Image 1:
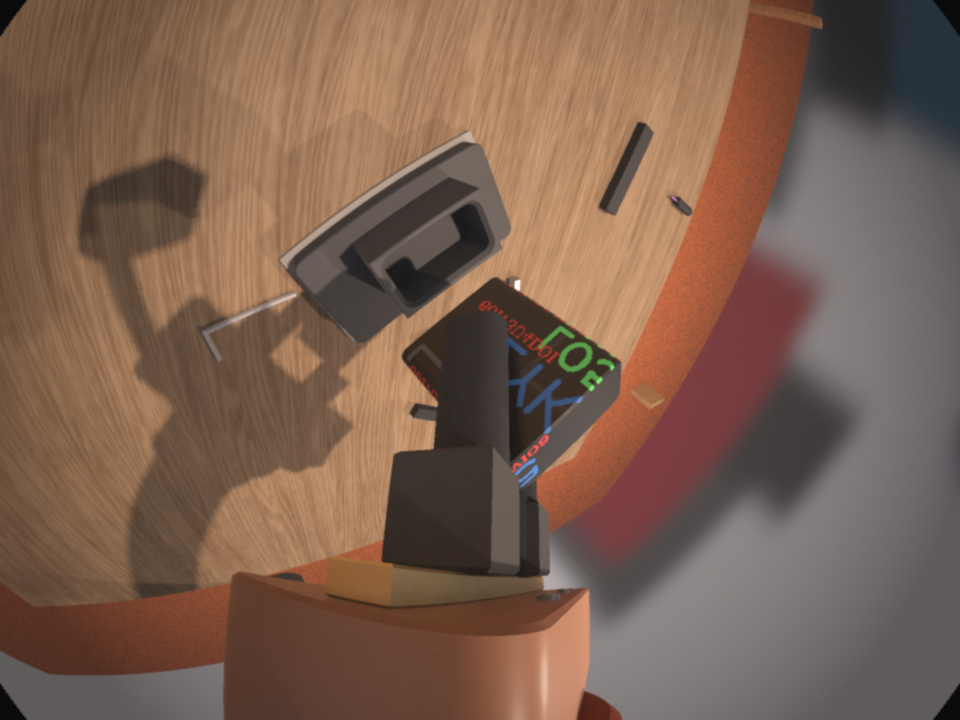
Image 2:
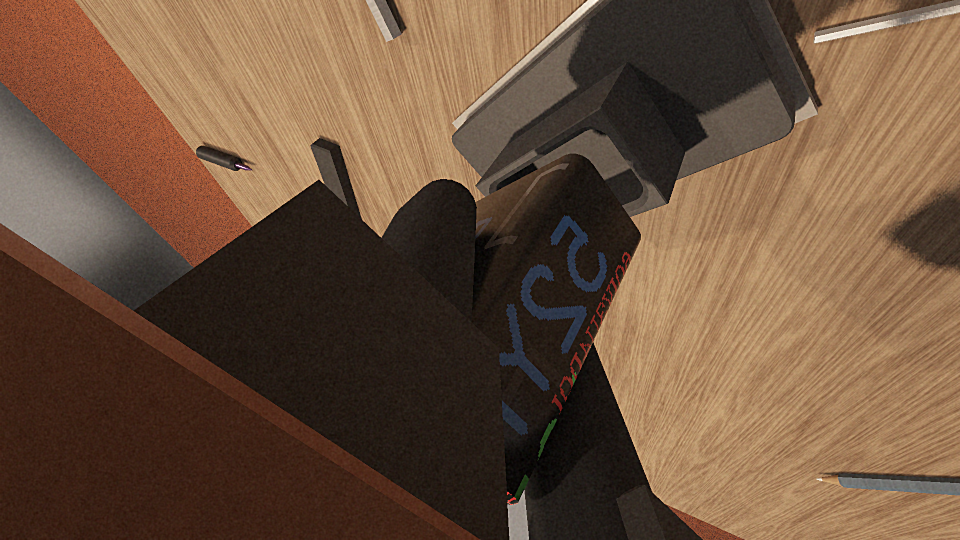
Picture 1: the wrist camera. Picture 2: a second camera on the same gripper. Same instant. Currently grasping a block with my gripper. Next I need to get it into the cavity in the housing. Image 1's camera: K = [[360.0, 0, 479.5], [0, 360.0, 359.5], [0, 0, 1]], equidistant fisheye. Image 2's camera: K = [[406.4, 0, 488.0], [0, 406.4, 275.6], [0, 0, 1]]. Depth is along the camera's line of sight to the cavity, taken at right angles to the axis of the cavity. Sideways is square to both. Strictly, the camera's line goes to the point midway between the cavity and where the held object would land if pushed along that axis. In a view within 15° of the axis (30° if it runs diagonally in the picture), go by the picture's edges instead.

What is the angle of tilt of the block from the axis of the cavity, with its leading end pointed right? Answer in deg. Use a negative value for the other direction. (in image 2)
3
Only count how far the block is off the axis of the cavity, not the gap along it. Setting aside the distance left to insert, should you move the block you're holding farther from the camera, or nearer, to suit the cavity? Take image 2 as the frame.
Farther
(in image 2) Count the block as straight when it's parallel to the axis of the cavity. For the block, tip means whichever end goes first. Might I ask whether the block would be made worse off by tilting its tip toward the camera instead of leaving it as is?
Yes
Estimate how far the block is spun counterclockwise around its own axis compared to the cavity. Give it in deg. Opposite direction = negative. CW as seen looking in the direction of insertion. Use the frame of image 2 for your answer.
-1
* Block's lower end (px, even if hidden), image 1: (460, 332)
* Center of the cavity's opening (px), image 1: (442, 254)
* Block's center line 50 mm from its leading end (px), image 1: (552, 415)
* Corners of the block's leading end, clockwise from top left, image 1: (399, 353), (496, 274), (511, 315), (427, 386)
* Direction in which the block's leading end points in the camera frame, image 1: [-0.59, -0.55, 0.59]
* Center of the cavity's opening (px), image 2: (560, 194)
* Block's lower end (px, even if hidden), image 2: (537, 225)
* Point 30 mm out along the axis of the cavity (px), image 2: (524, 257)
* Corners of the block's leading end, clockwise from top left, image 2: (455, 214), (581, 149), (645, 240), (508, 273)
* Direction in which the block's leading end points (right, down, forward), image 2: [0.50, -0.71, 0.50]
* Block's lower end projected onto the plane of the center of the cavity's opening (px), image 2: (581, 148)
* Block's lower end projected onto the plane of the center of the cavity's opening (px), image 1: (421, 293)
